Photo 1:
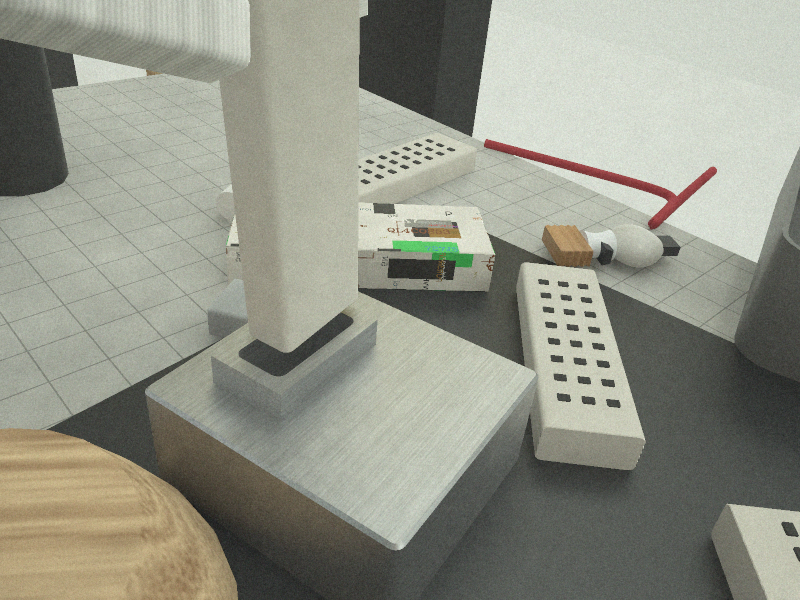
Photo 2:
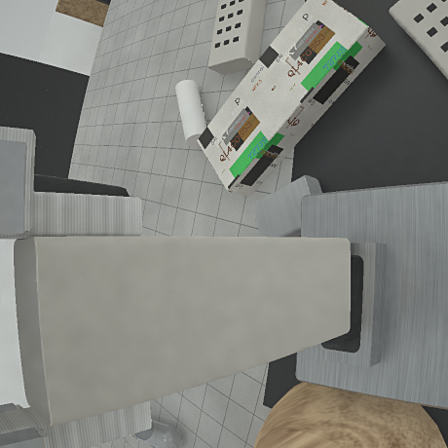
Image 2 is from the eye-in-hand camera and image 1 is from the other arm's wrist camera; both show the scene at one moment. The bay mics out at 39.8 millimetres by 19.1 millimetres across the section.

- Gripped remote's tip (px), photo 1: (305, 314)
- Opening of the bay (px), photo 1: (298, 336)
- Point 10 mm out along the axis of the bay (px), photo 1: (298, 311)
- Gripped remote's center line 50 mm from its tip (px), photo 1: (298, 181)
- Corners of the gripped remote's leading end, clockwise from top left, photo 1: (246, 333), (321, 278), (360, 296), (287, 355)
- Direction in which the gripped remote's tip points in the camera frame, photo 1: [-0.04, 0.79, 0.61]
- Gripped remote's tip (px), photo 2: (331, 285)
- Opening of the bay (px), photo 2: (341, 303)
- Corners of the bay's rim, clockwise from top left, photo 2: (323, 255), (363, 255), (359, 353), (319, 347)
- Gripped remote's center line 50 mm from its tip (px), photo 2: (250, 299)
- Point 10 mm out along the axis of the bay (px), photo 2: (329, 305)
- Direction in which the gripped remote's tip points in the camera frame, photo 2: [0.71, -0.03, 0.70]
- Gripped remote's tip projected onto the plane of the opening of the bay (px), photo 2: (335, 285)
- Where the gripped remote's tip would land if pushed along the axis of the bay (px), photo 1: (305, 322)

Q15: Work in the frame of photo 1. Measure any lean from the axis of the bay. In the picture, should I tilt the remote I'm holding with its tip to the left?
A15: Yes

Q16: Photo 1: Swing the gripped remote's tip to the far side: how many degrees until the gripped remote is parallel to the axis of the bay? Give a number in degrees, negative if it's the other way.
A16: -3

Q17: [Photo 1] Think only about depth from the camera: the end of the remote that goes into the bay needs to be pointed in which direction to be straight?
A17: Toward the camera

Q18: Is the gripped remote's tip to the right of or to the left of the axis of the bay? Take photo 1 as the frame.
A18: Right

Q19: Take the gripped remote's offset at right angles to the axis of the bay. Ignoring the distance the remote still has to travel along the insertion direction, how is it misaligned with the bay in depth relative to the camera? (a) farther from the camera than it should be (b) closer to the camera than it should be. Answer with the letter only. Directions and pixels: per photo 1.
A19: a
